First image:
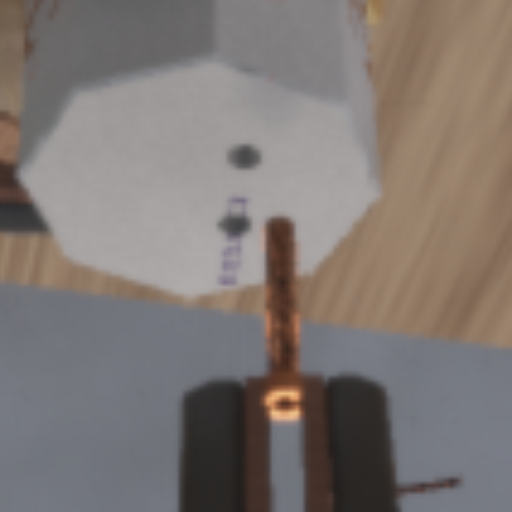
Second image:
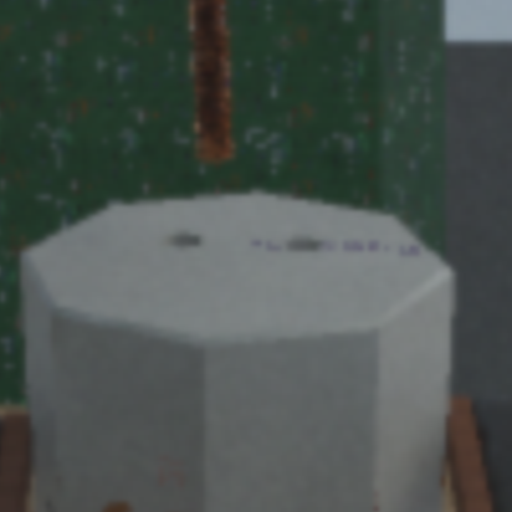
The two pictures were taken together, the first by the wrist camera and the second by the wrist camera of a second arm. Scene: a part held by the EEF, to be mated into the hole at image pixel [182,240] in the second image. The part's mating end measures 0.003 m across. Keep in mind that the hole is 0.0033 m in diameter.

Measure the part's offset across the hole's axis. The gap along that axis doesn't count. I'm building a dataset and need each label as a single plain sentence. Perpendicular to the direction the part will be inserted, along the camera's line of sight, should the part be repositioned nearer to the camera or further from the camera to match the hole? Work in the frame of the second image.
It should be repositioned nearer to the camera.

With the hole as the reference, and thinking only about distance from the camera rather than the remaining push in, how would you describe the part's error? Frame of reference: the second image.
Further from the camera than the target

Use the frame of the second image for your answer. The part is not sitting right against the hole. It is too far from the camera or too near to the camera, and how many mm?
Too far from the camera, by 3 mm.

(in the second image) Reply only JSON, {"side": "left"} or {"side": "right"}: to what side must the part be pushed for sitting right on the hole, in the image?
{"side": "left"}
